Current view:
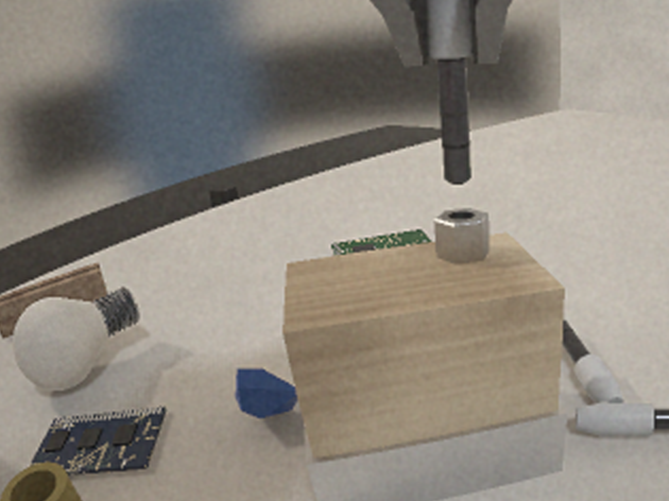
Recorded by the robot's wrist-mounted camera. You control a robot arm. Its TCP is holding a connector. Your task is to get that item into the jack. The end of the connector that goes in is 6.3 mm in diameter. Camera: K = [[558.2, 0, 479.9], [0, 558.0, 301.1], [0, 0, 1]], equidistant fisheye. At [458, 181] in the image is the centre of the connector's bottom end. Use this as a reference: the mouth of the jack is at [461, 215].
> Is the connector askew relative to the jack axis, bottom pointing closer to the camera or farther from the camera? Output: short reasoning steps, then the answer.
If it were straight, the connector would be seen about 76° from end-on
It's seen about 68° from end-on
Its top leans 76 - 68 = 8° closer to the camera, so its bottom points farther from the camera
Final answer: farther
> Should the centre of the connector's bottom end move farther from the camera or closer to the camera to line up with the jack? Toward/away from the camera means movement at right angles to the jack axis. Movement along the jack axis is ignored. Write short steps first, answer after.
Bottom at [458, 181], jack at [461, 215]
Gap along the axis ≈ 10.4 mm
Pushed straight in, it lands at [459, 223]
Its miss has a component of 7.3 px closer to the camera
Scale that way ≈ 1.28 px/mm
Offset = 7.3 / 1.28 = 5.7 mm
Final answer: farther
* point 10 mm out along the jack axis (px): [460, 176]
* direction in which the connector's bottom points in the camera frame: [0.03, 0.82, 0.57]
